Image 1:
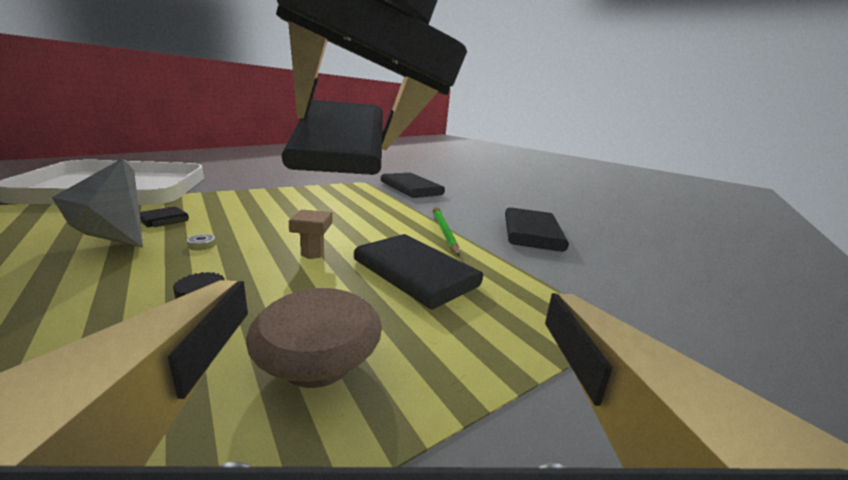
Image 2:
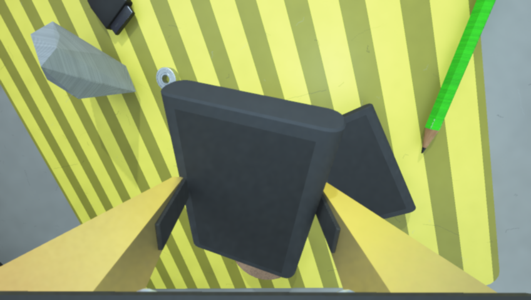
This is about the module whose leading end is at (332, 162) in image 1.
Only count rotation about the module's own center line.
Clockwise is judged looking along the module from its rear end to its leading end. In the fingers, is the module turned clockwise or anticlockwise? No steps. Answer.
clockwise

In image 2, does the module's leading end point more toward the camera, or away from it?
away

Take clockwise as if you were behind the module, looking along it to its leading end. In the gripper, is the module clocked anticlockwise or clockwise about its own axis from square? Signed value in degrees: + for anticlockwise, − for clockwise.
-18

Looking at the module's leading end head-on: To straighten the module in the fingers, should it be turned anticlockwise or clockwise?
clockwise
